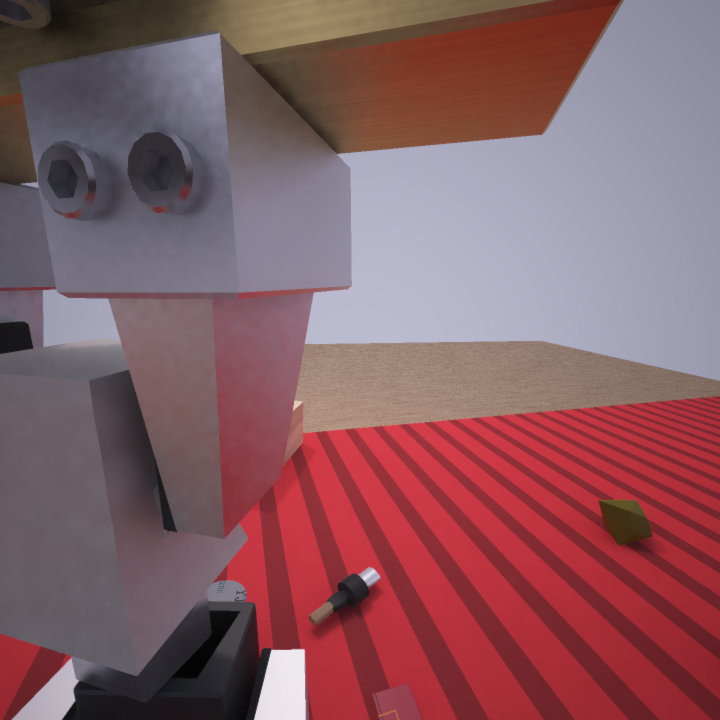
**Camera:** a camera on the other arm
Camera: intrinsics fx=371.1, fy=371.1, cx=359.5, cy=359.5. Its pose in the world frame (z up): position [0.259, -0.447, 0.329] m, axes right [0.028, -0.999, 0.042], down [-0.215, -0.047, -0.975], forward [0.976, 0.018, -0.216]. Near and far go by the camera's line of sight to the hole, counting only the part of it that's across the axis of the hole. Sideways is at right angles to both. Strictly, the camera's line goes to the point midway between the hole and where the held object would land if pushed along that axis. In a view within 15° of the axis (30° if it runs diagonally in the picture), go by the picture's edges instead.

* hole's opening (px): x=174, y=640
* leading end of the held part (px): x=141, y=656
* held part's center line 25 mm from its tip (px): x=120, y=527
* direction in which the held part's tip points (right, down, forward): [0.01, 0.98, 0.21]
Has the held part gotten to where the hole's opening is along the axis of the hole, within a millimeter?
yes
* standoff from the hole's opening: 0.2 mm
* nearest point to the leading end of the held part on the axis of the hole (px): x=174, y=639
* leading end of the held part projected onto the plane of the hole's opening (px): x=141, y=657
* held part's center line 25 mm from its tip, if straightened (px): x=120, y=527
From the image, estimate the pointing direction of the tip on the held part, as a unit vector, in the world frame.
[0.00, -0.05, -1.00]
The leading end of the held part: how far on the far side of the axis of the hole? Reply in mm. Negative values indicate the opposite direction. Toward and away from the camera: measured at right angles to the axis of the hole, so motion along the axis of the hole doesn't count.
-0.2
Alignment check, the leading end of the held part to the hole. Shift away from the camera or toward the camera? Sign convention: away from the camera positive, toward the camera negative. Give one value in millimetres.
0.2
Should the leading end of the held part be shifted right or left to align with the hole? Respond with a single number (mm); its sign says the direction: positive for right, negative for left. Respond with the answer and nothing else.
5.1
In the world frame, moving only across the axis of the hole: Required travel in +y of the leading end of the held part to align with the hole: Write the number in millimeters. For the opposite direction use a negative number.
-4.1
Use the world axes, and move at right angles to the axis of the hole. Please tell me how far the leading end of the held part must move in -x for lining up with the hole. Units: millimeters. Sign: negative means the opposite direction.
-3.1
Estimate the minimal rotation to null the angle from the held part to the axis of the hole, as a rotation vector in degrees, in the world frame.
[0, 0, 0]
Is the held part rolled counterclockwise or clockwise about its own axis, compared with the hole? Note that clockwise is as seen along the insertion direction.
clockwise
